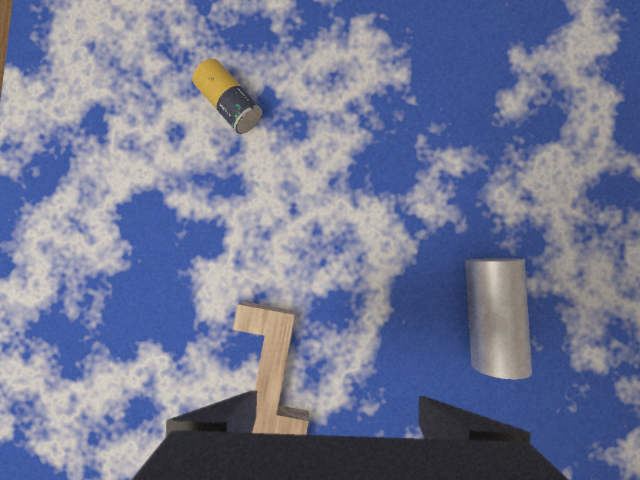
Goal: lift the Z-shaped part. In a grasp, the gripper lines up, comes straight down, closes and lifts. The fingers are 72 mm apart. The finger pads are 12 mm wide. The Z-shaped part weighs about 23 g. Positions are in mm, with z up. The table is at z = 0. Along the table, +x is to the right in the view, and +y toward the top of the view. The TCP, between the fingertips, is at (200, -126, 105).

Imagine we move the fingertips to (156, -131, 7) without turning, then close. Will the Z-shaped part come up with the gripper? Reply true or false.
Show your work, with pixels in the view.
Open fingertips: (227, 343) and (320, 346)
Their height above the table: 7 mm
Way in: clear.
The fingers overlap it by 7 mm from their tips.
Width at the pads: 20 mm
Once gripped, the pads press on it head-on.
Weight: about 23 g
Center of mass: (271, 371), 21 mm horizontally from the middle of where it's gripped
The pads can hold that.
Answer: true

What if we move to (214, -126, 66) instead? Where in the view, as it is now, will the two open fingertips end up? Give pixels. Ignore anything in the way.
(296, 368) and (421, 372)

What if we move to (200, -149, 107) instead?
(255, 457) and (420, 462)
